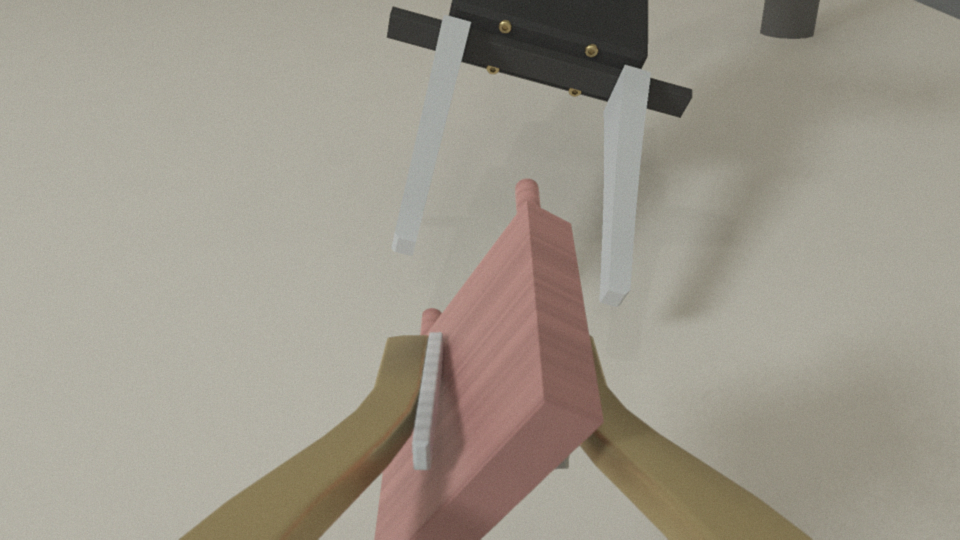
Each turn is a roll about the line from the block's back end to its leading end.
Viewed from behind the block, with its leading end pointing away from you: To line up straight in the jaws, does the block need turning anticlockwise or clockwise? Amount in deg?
Anticlockwise, 32 degrees
